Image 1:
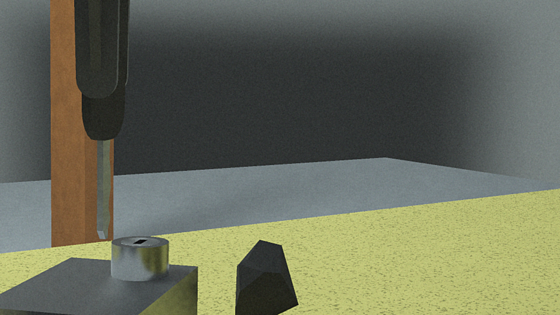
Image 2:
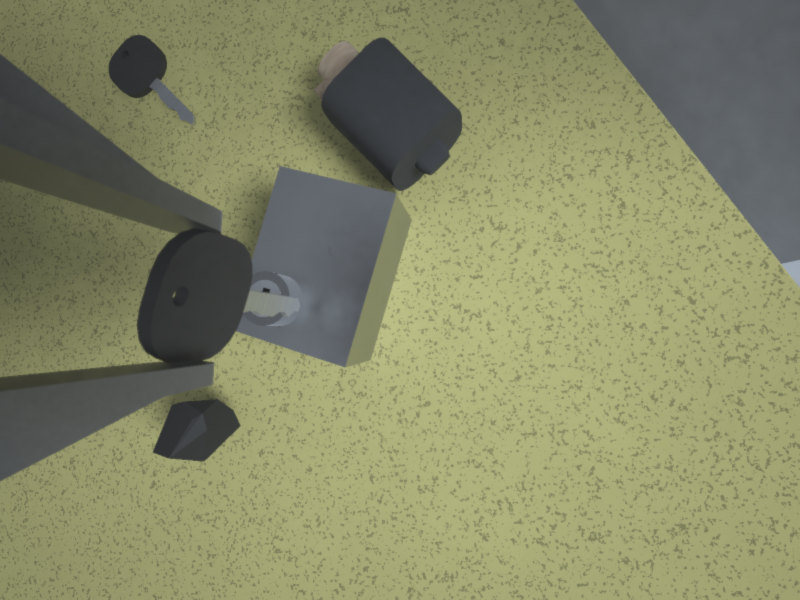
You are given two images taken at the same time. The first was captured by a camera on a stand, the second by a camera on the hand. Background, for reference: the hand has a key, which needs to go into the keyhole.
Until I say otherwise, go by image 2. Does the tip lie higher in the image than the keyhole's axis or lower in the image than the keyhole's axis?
Lower
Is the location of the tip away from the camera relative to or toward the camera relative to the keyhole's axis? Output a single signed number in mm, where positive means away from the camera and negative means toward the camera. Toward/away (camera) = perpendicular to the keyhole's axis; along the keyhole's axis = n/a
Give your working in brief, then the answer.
Image 2: tip at [296, 307], keyhole at [263, 298]
Image 1: tip at [103, 238], keyhole at [140, 241]
Let g be the gap along the axis, d the offset away from image 2's camera, and s the offset downward in image 2
s ≈ 1.6 mm
In image 2 it looks -10.3 mm out along the axis: 0.49 g + 0.87 d - 0.01 s = -10.3
In image 1 it looks 1.2 mm out along the axis: 0.98 g - 0.04 d + 0.21 s = 1.2
Solving: g = 0.4 mm, d = -12.0 mm
Answer: -12.0
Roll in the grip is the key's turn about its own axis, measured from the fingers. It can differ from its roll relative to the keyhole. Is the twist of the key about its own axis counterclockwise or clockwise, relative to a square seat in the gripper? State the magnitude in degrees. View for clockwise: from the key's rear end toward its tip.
Clockwise, 15°
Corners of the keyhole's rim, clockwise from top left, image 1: [132, 243], [140, 239], [147, 239], [140, 244]
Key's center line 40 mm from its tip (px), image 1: [104, 112]
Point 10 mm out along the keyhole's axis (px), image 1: [140, 210]
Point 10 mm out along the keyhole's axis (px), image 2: [247, 295]
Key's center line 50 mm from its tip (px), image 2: [188, 295]
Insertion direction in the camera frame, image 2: [0.18, 0.07, 0.98]
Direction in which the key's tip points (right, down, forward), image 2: [0.18, 0.06, 0.98]
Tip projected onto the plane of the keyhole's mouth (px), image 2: [297, 307]
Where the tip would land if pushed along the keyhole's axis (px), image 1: [103, 239]
